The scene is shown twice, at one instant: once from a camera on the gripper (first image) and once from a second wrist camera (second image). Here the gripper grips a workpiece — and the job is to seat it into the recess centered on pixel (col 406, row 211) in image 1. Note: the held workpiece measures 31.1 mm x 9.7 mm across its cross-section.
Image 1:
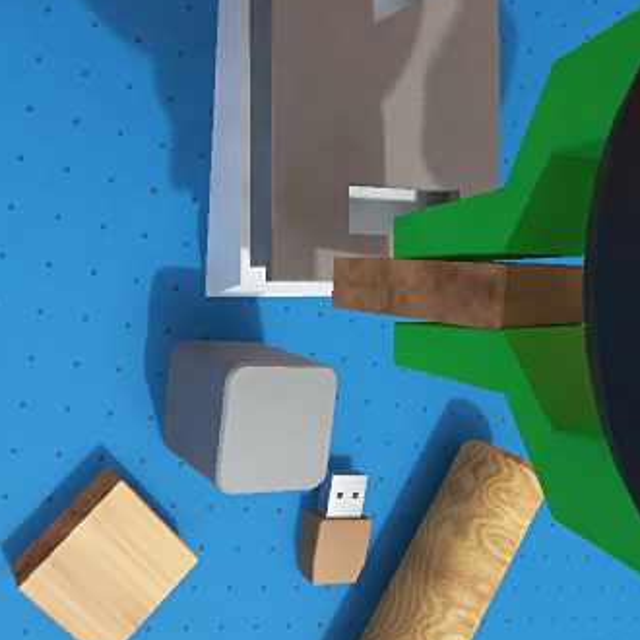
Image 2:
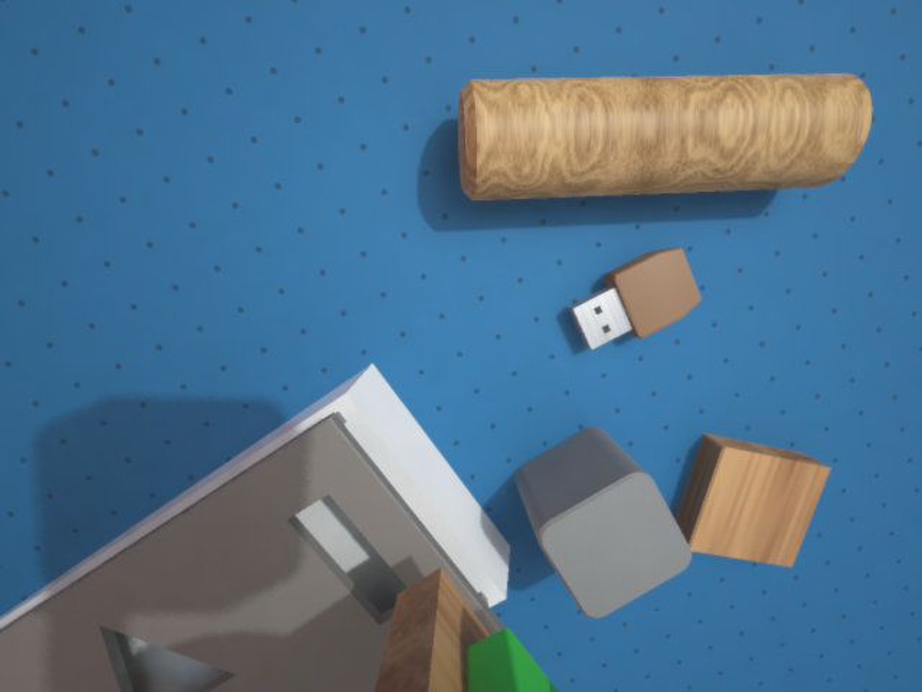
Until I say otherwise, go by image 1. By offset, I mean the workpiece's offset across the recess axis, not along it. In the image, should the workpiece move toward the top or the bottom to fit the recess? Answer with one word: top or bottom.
top
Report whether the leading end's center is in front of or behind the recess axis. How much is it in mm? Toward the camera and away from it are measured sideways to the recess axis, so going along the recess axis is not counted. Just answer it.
19.9 mm in front
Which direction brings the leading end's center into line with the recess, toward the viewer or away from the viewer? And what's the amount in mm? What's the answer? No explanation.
19.9 mm away
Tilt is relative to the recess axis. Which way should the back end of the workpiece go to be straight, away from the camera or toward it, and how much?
Toward the camera, 7 degrees.
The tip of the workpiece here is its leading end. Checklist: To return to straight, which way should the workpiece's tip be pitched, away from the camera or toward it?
The tip should be pitched 7° away from the camera.
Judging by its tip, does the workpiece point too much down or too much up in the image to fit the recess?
up
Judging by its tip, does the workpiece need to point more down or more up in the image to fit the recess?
down
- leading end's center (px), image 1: [387, 282]
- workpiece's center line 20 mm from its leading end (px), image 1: [482, 289]
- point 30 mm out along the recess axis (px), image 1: [527, 193]
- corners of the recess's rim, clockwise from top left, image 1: [348, 183], [459, 190], [459, 237], [348, 233]
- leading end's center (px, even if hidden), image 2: [465, 642]
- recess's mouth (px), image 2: [354, 562]
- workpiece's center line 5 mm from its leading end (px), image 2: [465, 663]
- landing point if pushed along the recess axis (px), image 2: [466, 586]
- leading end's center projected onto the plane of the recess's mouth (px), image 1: [340, 282]
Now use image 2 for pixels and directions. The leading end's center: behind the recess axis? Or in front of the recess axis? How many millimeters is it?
2.2 mm behind
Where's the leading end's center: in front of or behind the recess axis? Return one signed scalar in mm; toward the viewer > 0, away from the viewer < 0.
-2.2
